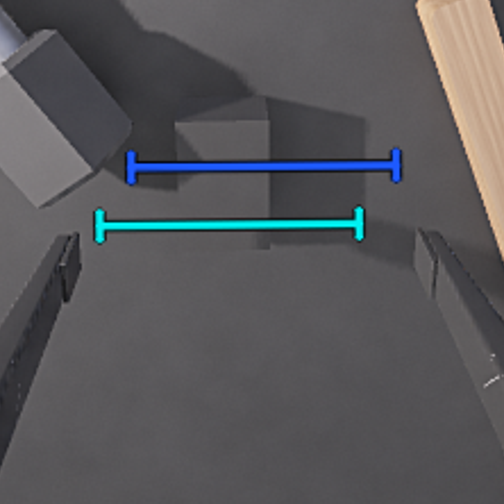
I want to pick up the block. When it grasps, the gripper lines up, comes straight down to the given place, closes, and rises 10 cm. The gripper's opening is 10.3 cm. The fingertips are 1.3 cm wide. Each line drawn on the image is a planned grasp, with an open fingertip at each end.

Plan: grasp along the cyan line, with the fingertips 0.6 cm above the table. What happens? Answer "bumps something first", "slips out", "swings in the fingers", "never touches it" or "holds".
holds
